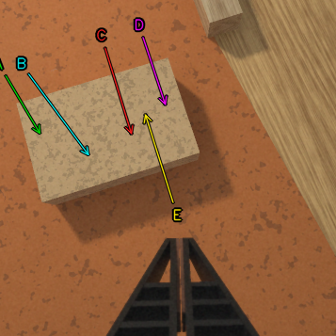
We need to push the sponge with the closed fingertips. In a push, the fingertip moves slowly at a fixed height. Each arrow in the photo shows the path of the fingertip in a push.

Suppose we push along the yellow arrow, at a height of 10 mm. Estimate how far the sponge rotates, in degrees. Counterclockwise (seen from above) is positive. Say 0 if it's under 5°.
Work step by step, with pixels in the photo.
The push goes from (173, 202) to (145, 114).
In the photo, it goes mostly up.
The center of mass is at (110, 132).
The push's line passes right of the center of mass.
Pushing up, right of the center of mass, turns it counterclockwise.
Answer: 30
